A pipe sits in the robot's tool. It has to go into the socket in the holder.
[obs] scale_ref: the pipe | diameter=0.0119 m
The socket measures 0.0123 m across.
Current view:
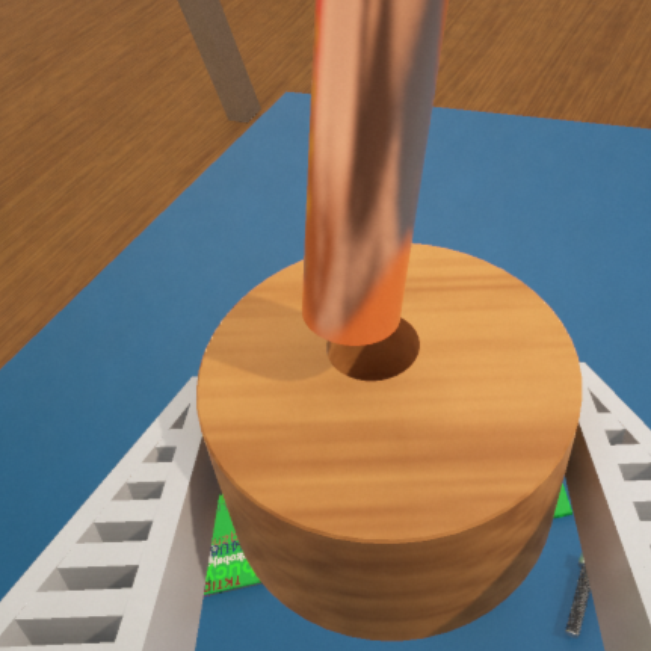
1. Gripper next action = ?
Swing the pipe's tail end 8 deg left and 5 deg to the near side, pivoting on its tip. Shift the pipe 2.4 mm right and 2.2 mm to the far side. Then guide it straight in.
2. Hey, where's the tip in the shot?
(351, 311)
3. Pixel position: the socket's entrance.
(373, 344)
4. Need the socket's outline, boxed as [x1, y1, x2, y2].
[326, 311, 419, 381]
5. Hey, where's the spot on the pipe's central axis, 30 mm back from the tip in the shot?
(374, 72)
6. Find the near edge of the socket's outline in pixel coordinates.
(376, 381)
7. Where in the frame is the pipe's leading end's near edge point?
(353, 345)
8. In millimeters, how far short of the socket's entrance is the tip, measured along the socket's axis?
8.6 mm
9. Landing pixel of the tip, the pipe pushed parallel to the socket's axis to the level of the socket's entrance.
(355, 358)
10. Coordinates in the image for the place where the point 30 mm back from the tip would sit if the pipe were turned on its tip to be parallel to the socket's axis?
(332, 83)
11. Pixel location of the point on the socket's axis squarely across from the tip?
(370, 297)
